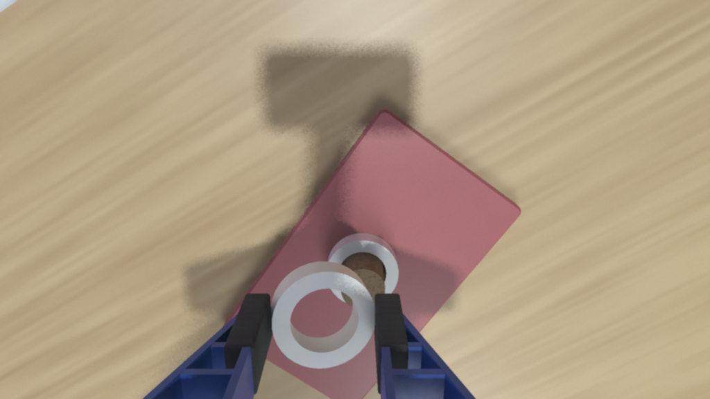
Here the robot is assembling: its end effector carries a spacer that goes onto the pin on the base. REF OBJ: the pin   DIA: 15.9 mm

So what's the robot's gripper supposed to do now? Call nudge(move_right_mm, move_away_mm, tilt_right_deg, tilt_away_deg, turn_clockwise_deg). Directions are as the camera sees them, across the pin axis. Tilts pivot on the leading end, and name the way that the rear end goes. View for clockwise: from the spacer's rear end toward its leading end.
nudge(12.9, 12.6, -11, 4, 0)
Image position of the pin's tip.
(363, 289)
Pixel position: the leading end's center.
(320, 307)
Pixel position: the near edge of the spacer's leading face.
(321, 261)
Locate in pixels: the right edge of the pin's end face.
(385, 290)
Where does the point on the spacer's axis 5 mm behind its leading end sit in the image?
(323, 315)
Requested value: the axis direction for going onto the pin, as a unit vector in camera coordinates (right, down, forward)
[0.00, -0.28, 0.96]
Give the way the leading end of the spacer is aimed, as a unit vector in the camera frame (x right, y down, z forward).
[-0.20, -0.22, 0.96]
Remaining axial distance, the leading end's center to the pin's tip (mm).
37.4 mm
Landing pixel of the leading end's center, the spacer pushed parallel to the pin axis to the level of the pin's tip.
(327, 255)
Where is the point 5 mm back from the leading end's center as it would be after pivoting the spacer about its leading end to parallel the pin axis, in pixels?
(319, 316)
